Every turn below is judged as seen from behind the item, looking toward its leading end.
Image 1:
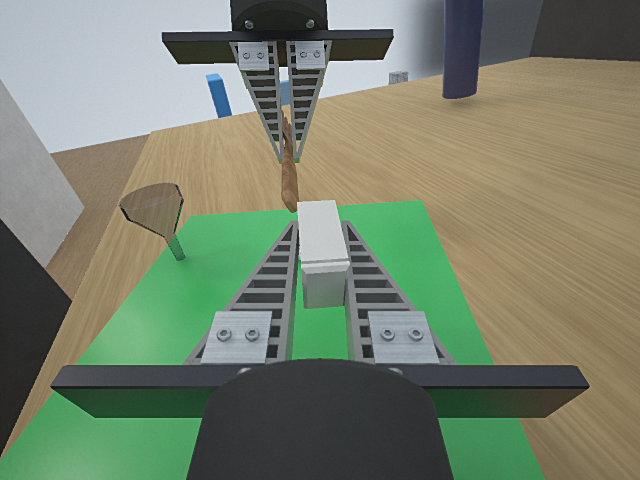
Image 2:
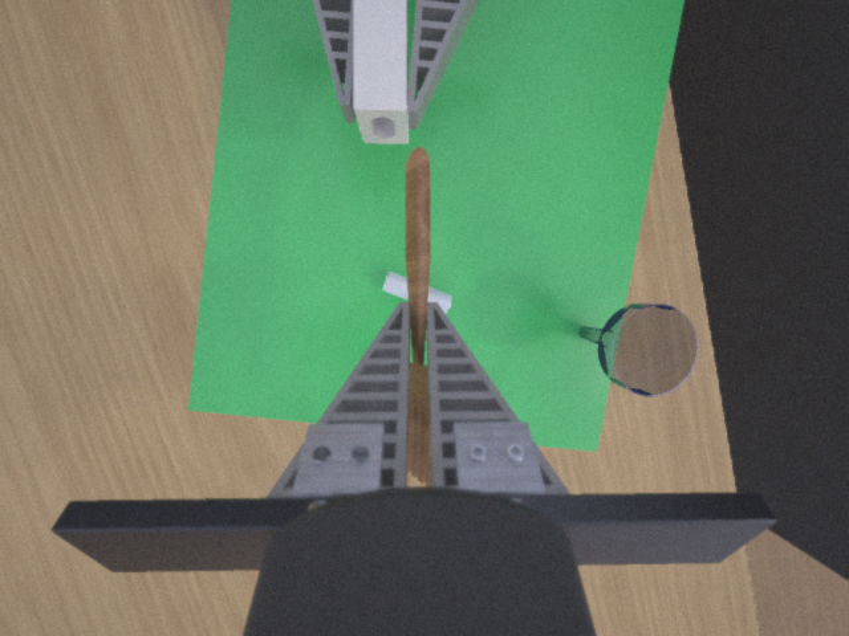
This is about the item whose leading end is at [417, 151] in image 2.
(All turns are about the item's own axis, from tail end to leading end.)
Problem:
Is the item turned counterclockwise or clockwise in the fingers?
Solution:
clockwise
